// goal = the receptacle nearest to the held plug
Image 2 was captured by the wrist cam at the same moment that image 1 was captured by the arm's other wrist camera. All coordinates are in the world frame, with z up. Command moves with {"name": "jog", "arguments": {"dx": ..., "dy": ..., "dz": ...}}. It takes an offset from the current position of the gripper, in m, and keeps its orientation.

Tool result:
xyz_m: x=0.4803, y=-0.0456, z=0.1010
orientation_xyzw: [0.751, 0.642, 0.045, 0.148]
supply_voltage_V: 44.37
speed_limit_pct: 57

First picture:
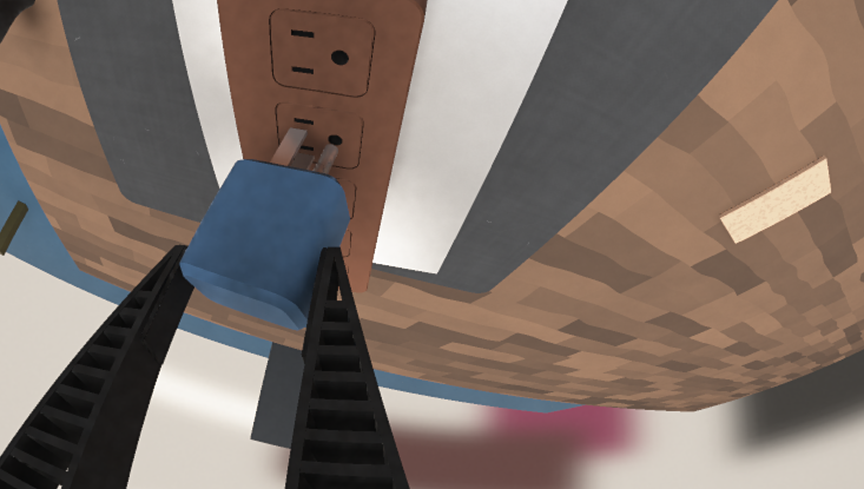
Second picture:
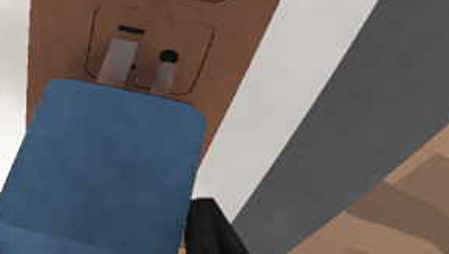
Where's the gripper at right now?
x=0.4803, y=-0.0456, z=0.1010
